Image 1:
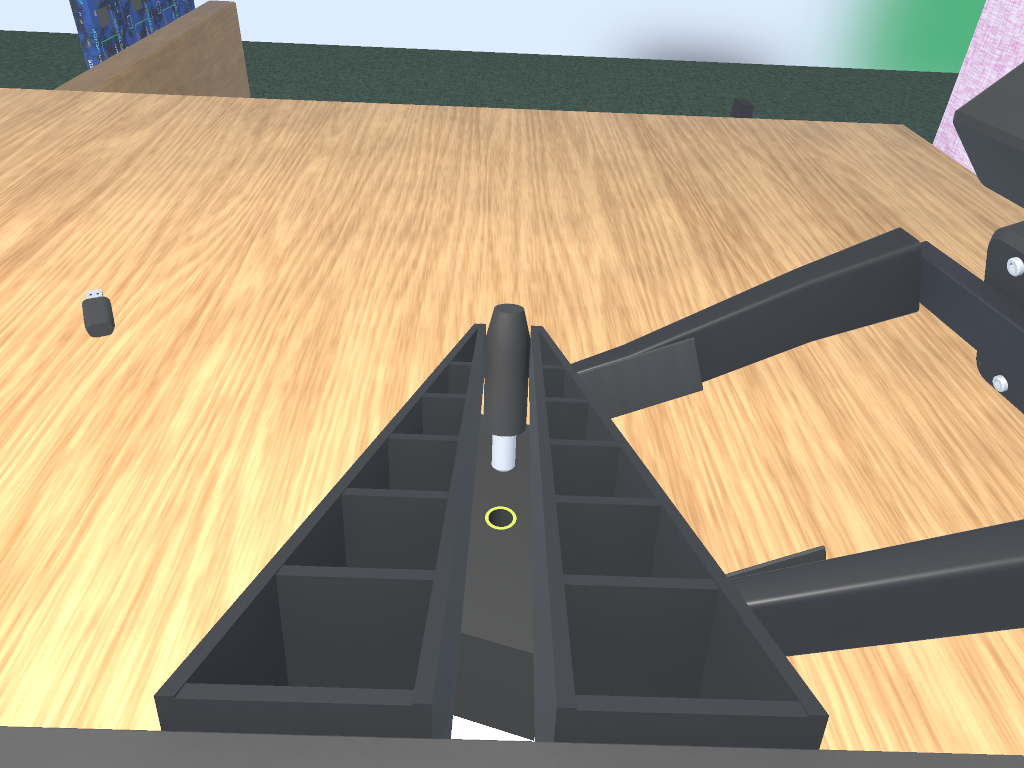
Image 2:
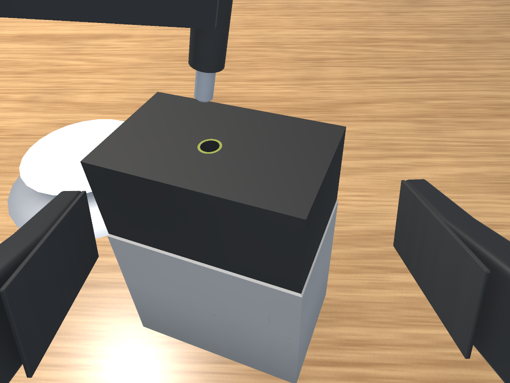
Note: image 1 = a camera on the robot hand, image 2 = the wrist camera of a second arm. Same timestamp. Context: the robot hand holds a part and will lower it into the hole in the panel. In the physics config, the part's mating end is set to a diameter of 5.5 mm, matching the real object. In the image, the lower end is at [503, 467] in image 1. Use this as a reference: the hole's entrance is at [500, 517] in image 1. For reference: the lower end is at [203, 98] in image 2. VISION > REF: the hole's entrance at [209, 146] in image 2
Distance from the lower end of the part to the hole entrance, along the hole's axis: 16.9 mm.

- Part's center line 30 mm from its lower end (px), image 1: [507, 349]
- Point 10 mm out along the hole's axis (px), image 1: [502, 488]
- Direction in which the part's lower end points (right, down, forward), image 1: [-0.04, 0.91, 0.42]
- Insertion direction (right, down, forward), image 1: [-0.05, 0.81, 0.59]
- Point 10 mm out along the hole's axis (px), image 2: [206, 119]
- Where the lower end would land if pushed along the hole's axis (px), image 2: [209, 146]
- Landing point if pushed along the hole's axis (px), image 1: [500, 518]
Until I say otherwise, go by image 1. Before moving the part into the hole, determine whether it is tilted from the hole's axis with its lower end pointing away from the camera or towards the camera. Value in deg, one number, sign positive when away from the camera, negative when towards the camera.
-11
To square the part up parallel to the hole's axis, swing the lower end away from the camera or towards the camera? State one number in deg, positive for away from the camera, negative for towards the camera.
11
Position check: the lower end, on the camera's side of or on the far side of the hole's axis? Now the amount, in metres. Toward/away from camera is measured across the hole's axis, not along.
Camera's side, 0.0001 m
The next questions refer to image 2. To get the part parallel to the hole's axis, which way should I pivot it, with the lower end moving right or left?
Right
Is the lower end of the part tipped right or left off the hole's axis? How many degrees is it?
Left, 11 degrees
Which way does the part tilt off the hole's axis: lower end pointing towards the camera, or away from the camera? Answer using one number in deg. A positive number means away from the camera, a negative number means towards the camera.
2
